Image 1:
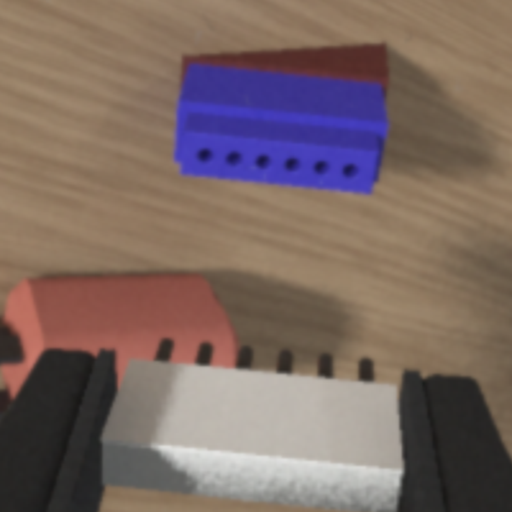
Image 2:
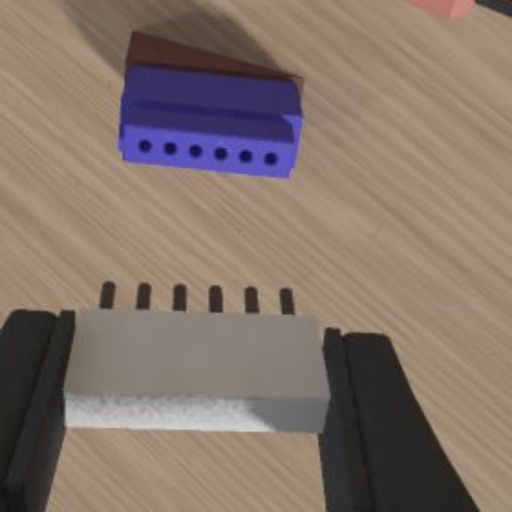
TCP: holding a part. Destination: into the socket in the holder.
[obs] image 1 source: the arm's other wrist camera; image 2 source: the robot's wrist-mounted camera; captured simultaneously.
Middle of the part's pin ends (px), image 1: (265, 353)
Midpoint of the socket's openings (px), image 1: (278, 164)
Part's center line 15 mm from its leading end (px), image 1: (254, 439)
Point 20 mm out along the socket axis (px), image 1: (274, 228)
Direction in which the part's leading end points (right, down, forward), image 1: [0.07, -0.32, 0.94]
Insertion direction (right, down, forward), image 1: [0.03, -0.40, 0.92]
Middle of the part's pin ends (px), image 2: (197, 289)
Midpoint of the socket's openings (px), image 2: (207, 152)
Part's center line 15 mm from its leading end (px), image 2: (197, 374)
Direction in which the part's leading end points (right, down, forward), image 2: [-0.02, -0.45, 0.89]
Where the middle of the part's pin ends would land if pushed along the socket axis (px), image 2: (209, 142)
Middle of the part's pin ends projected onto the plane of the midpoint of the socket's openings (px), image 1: (276, 176)
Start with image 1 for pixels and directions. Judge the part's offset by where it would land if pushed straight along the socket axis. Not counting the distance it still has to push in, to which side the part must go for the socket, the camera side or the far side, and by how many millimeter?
To the camera side, 2.3 mm.
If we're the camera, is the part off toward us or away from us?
away from us
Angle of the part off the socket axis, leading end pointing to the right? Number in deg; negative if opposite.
3
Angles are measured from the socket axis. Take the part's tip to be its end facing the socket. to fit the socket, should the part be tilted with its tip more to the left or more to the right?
left
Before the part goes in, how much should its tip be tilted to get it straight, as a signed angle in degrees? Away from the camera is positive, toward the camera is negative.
-4°
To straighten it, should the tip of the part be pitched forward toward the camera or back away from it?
The tip should be pitched forward toward the camera.
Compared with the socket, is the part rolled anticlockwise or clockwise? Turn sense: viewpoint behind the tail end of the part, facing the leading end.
Anticlockwise
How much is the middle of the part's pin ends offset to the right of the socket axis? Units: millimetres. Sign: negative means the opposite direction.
-0.2
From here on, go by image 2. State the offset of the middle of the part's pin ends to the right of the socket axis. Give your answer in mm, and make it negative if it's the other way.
0.1
